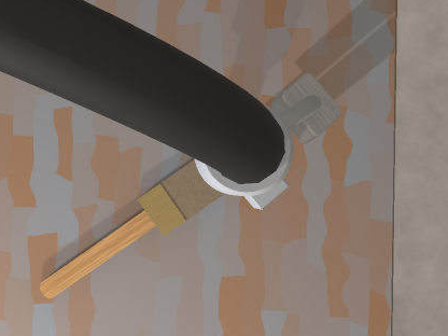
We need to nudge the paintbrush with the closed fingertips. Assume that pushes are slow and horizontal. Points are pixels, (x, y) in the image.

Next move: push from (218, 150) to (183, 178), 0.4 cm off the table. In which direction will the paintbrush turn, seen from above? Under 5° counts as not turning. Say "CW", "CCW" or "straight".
straight
